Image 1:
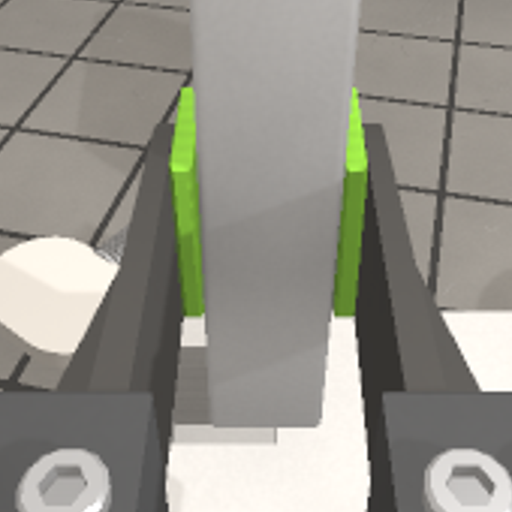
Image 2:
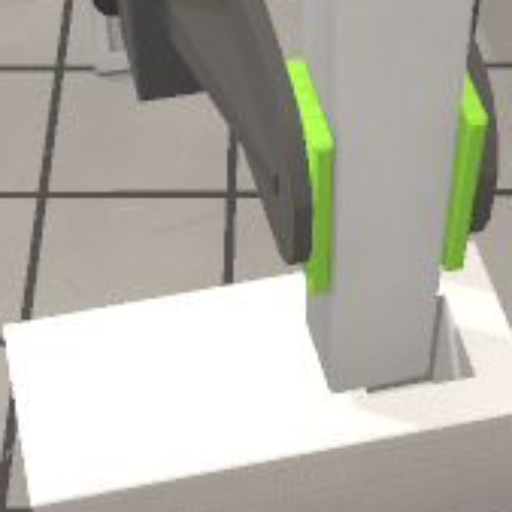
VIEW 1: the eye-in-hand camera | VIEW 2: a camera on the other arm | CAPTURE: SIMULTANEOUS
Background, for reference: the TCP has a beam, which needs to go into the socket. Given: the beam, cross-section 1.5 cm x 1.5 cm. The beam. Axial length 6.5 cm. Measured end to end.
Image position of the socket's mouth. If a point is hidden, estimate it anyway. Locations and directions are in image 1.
(218, 392)
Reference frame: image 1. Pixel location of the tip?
(265, 380)
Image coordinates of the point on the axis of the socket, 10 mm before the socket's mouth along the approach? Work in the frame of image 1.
(216, 347)
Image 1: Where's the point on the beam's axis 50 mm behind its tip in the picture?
(271, 81)
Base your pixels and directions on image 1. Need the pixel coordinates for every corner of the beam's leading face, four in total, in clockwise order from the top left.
(213, 338), (315, 338), (321, 427), (209, 428)
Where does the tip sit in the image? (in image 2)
(366, 345)
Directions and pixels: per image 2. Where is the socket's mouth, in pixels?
(407, 344)
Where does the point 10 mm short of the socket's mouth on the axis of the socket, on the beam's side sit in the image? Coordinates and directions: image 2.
(413, 296)
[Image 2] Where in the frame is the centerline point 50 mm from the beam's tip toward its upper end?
(383, 33)
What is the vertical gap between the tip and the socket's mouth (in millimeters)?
2 mm
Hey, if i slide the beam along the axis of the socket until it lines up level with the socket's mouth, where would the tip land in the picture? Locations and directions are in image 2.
(366, 355)
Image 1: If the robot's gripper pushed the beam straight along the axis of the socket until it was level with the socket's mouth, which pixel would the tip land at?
(265, 389)
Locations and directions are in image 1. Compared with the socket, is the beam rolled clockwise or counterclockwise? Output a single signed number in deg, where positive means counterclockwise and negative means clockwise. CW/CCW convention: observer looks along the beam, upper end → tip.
1
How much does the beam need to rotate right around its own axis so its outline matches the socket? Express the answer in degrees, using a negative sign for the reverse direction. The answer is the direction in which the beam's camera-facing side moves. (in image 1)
-1
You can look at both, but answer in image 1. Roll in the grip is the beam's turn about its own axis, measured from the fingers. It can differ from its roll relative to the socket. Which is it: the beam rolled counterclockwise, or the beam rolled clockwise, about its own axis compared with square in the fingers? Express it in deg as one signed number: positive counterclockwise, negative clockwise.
1
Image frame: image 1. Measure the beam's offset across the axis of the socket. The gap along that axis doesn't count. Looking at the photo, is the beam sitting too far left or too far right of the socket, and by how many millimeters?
Too far right, 7 mm
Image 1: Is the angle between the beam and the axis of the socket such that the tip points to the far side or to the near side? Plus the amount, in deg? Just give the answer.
0°
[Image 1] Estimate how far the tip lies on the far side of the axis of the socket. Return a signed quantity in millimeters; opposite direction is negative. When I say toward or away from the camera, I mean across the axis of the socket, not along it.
0
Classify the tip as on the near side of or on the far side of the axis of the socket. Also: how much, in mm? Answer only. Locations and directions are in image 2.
Near side, 3 mm
